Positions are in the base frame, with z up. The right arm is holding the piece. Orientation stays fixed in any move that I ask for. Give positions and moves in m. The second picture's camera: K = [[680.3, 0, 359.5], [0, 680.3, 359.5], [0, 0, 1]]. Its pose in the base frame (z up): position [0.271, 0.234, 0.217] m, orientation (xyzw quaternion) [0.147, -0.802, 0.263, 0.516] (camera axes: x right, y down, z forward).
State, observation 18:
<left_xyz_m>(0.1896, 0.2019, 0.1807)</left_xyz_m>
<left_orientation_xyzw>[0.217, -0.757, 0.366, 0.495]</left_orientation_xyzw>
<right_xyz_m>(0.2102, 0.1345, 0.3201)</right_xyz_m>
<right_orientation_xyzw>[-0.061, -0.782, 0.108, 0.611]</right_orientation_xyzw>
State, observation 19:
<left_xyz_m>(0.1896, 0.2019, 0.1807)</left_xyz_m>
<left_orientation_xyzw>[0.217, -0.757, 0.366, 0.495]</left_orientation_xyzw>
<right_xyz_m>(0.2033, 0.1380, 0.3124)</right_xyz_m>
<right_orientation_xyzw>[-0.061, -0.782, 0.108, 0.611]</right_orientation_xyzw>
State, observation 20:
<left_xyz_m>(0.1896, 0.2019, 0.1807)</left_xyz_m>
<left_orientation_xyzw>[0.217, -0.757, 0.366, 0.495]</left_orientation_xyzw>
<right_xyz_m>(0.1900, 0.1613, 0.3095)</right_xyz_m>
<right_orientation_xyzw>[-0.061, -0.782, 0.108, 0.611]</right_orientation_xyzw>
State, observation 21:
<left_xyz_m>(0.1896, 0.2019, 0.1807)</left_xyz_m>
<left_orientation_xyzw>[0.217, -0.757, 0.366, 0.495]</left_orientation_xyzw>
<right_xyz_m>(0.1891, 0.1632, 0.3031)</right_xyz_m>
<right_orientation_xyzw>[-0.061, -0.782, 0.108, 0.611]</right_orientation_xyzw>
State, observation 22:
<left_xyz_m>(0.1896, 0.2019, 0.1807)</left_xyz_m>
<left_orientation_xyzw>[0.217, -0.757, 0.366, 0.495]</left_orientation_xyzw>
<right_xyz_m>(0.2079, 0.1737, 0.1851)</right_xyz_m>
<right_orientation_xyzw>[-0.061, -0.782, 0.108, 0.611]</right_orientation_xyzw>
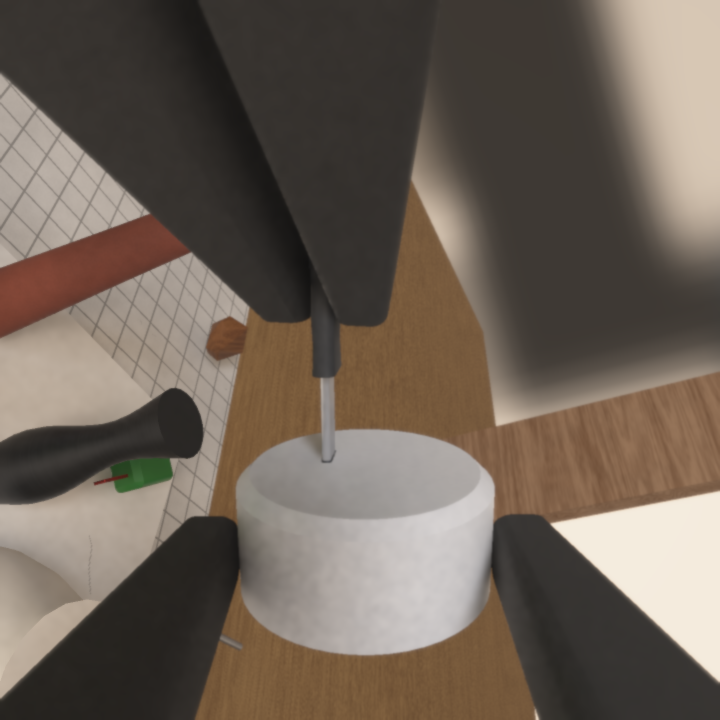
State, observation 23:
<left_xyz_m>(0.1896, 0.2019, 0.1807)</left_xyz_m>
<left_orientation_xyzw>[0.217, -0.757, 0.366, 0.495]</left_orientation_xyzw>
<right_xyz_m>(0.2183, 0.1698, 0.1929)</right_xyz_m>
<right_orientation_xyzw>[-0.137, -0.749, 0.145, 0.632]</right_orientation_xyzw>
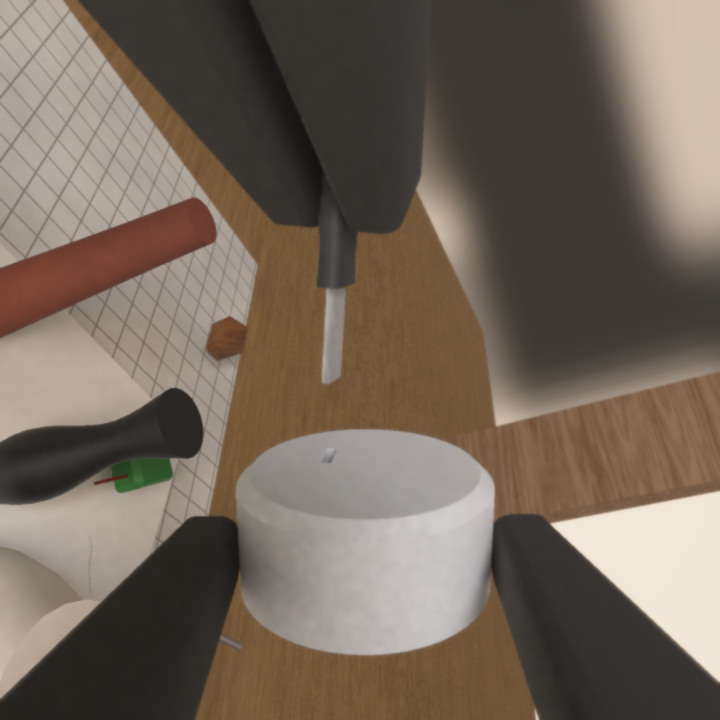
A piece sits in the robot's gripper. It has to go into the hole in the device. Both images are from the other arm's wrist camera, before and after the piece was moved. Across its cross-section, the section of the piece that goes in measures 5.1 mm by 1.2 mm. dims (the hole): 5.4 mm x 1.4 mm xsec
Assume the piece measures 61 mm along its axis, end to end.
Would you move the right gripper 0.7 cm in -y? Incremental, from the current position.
(0.0000, -0.0070, 0.0000)

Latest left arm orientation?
[0.217, -0.757, 0.366, 0.495]

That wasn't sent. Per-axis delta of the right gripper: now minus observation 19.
(0.0150, 0.0318, -0.1195)
